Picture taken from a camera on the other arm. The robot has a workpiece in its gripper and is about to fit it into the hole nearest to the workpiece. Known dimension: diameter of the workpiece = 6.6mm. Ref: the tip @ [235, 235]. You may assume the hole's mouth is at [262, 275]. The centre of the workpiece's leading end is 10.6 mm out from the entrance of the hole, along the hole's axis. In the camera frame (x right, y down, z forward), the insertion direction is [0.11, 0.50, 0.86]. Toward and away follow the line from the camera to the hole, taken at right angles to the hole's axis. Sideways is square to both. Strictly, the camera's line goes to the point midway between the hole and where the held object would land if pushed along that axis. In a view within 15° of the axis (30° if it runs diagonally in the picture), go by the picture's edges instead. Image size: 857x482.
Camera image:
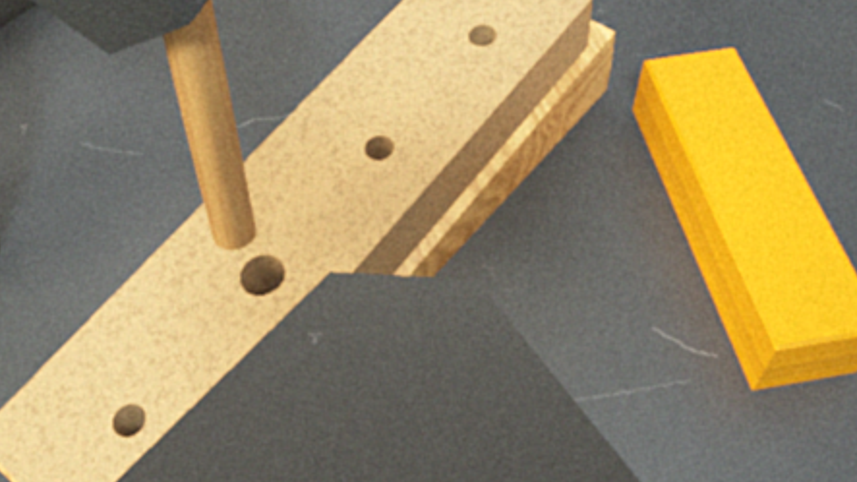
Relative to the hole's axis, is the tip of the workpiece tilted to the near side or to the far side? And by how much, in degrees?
near side, 8°

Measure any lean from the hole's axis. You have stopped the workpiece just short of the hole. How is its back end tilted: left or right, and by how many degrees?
Right, 11°

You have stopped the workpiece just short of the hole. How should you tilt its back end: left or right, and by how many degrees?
Left, 11°

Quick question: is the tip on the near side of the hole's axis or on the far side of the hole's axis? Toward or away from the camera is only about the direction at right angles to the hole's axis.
far side

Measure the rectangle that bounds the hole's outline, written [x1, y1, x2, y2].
[239, 254, 285, 296]

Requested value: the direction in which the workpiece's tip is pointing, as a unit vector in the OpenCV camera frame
[0.01, 0.68, 0.74]

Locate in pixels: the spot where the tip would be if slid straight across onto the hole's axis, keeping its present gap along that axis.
[245, 243]

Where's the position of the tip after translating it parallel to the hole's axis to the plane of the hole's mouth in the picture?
[252, 267]

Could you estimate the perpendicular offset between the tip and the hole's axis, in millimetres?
2.2 mm
